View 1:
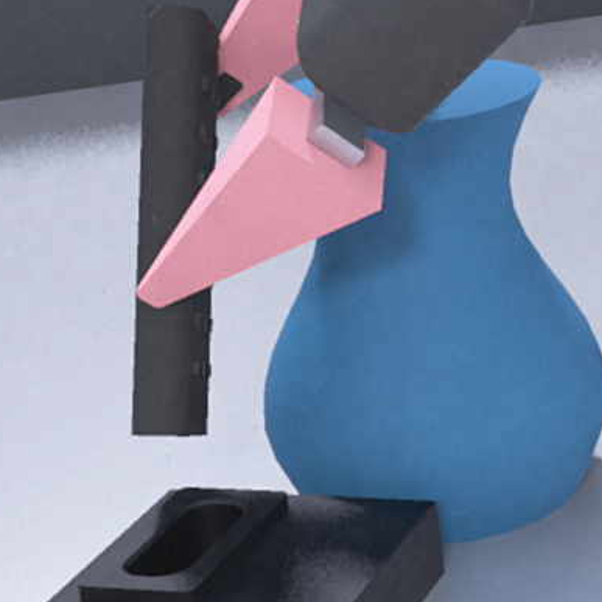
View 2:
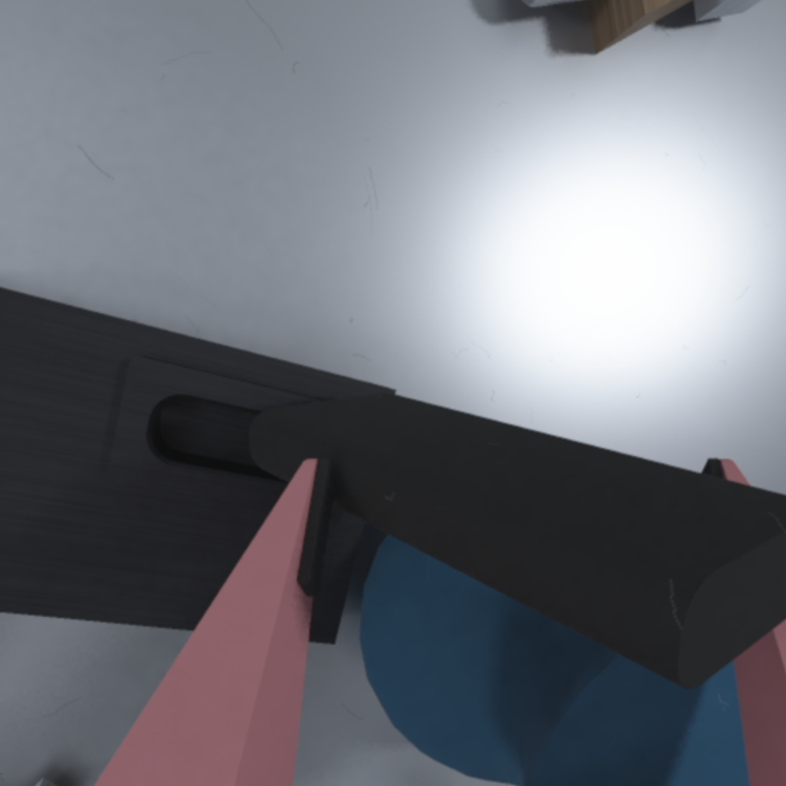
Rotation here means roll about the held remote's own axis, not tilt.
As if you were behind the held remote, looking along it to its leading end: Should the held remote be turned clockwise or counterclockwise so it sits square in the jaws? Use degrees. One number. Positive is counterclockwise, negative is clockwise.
1

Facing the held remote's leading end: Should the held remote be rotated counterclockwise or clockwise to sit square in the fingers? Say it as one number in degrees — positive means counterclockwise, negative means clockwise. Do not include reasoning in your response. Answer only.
-1

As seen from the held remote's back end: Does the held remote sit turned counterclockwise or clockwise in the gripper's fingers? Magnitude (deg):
clockwise, 1 degree
